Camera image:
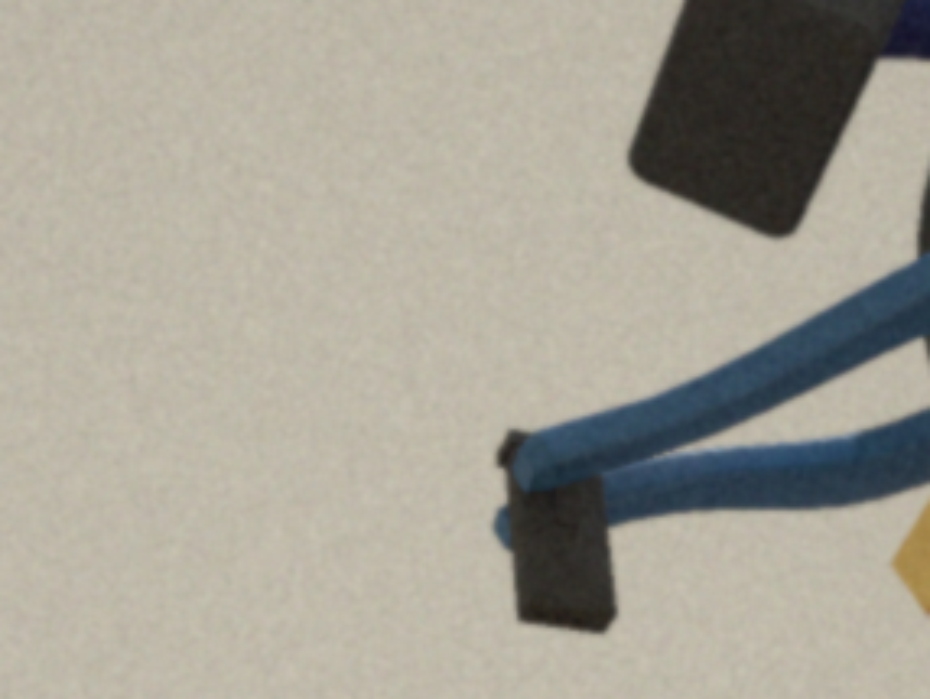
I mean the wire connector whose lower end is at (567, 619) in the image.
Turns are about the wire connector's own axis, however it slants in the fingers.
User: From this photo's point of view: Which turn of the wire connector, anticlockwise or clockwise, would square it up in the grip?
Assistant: anticlockwise
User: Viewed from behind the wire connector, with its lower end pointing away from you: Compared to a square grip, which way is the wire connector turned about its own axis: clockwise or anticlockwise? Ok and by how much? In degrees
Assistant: 7° anticlockwise
